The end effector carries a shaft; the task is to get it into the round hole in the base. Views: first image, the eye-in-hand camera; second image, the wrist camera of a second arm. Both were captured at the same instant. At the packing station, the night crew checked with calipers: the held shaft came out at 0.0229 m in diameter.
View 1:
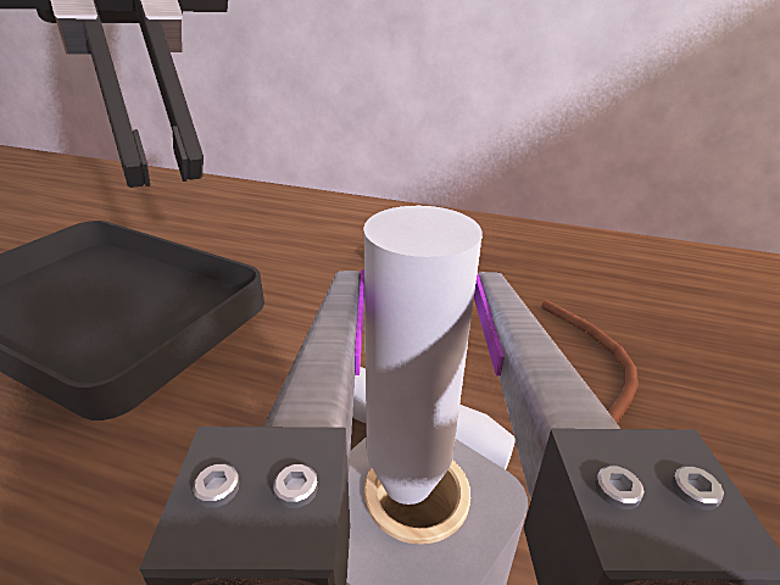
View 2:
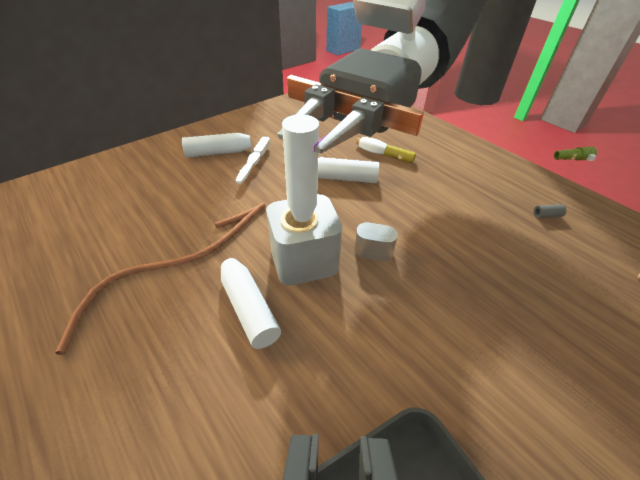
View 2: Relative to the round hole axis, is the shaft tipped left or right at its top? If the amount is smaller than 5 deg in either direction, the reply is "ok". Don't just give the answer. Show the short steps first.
Tip at [302, 216]
50 mm back along its center line: [301, 161]
If it were straight, that would be at [301, 161]
The difference has a component of 0.0 px left
At about 1.46 px/mm, that's 0.0 / 1.46 = 0.0 mm
Its top leans asin(0.0 / 50) = 0° that way
So: ok

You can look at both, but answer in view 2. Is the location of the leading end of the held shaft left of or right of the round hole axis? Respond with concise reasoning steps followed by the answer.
Tip at [302, 216], round hole at [299, 217]
Gap along the axis ≈ 2.7 mm
Pushed straight in, it lands at [302, 218]
Its miss has a component of 3.0 px right
Scale that way ≈ 1.27 px/mm
Offset = 3.0 / 1.27 = 2.4 mm
So: right

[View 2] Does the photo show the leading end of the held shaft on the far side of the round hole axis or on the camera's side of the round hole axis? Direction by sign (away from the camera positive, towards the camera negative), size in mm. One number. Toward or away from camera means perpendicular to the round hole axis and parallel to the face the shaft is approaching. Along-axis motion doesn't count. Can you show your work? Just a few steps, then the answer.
View 2: tip at [302, 216], round hole at [299, 217]
View 1: tip at [407, 482], round hole at [417, 487]
Let g be the gap along the axis, d the offset away from view 2's camera, and s the offset to the right in view 2
s ≈ 2.4 mm
In view 2 it looks 0.9 mm out along the axis: 0.74 g + 0.67 d = 0.9
In view 1 it looks 1.2 mm out along the axis: 0.58 g - 0.6 d - 0.55 s = 1.2
Solving: g = 2.7 mm, d = -1.6 mm
So: -1.6
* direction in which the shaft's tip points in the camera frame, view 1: [-0.01, 0.85, 0.53]
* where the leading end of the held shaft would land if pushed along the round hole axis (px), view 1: [407, 488]

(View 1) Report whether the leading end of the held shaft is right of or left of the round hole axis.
left

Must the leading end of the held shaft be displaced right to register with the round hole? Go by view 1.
yes

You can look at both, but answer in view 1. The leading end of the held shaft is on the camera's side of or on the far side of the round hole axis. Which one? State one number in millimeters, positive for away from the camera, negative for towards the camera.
-0.4
